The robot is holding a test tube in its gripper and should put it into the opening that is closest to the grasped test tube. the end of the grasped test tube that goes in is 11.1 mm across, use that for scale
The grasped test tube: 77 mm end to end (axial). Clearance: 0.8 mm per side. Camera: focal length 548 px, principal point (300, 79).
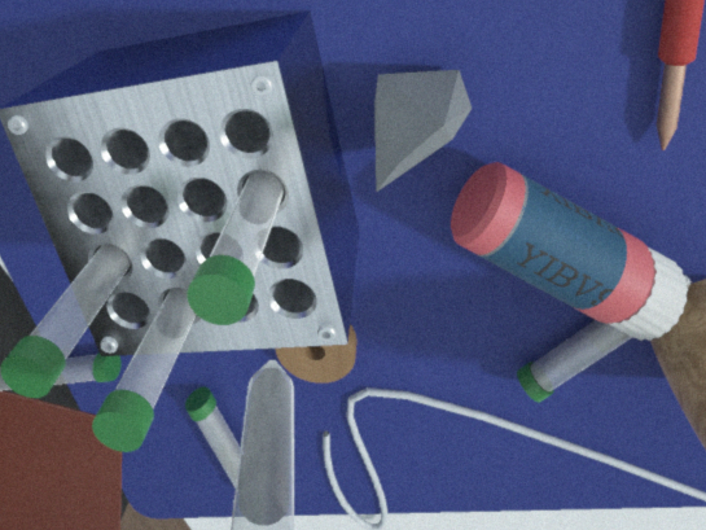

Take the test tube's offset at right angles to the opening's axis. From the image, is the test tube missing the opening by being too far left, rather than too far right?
Yes
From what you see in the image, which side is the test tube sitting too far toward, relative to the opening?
The left
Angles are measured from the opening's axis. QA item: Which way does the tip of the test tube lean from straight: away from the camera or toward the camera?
The tip leans 17° away from the camera.
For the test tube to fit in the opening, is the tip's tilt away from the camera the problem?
Yes
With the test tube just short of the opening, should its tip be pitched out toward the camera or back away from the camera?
Out toward the camera
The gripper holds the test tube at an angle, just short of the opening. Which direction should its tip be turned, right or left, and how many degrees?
Right, 7 degrees
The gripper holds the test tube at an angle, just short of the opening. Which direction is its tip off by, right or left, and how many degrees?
Left, 7 degrees
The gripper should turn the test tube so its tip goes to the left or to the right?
So the tip goes to the right.
